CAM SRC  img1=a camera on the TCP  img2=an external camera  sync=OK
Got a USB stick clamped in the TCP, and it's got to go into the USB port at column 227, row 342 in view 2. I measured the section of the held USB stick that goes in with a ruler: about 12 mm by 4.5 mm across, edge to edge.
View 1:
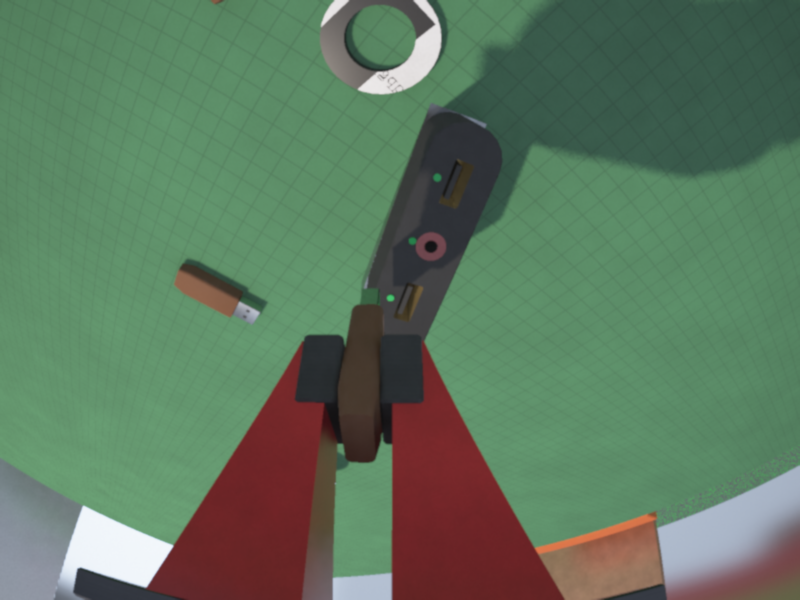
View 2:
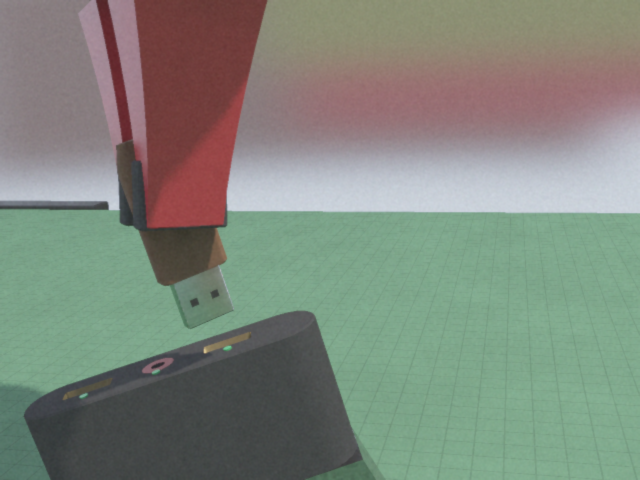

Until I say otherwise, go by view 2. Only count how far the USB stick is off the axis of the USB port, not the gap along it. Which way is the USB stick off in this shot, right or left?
It's off to the left.
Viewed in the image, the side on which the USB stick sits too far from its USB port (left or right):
Left
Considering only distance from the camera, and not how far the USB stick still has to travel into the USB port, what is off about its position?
It is too close to the camera
